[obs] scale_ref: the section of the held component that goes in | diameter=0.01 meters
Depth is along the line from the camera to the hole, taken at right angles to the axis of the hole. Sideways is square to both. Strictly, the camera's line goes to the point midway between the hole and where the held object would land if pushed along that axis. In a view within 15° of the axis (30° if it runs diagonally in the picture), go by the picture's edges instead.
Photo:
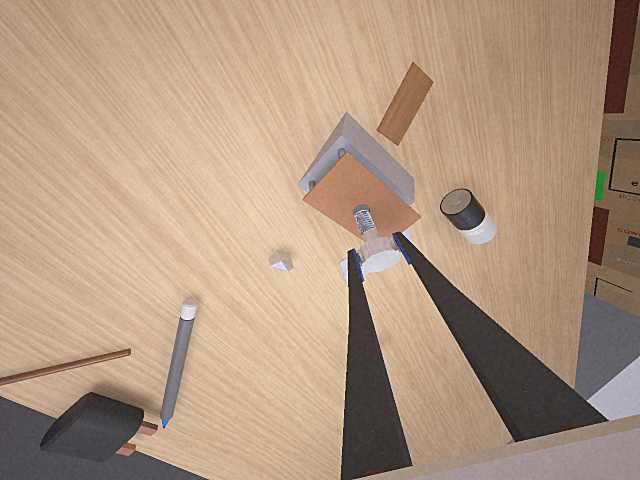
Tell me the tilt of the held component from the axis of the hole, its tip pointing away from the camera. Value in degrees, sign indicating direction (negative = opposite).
-15

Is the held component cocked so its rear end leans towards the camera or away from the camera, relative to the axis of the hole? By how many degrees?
15° away
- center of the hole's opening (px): [361, 211]
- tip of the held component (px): [361, 214]
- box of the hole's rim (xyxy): [353, 203, 370, 218]
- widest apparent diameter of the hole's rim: 18 px
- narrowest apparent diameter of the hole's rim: 14 px
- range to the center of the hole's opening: 17.6 cm
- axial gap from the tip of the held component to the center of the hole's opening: 3.6 mm
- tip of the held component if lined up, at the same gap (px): [362, 214]
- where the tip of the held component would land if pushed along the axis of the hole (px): [360, 211]
